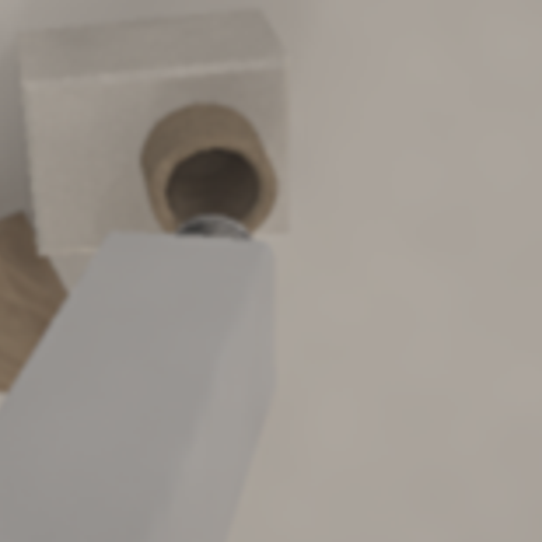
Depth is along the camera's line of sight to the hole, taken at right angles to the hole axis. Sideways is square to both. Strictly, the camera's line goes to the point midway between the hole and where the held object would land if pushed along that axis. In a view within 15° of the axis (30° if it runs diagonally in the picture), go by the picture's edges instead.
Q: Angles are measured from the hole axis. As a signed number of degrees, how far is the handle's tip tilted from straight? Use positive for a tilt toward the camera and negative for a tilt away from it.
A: -14°

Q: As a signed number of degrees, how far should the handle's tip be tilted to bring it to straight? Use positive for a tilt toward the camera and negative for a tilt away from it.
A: +14°

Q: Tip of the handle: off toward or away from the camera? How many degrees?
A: Away, 14°

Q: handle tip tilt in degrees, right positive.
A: 17

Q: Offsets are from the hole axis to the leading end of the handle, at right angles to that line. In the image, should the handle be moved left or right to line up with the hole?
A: Right

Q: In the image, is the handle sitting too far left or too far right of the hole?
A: Left

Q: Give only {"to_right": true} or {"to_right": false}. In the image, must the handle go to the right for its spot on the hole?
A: {"to_right": true}

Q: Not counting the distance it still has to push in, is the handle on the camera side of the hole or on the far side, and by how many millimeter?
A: On the far side, 4.8 mm.

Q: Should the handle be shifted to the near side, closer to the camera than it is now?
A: Yes

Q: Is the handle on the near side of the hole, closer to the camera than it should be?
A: No
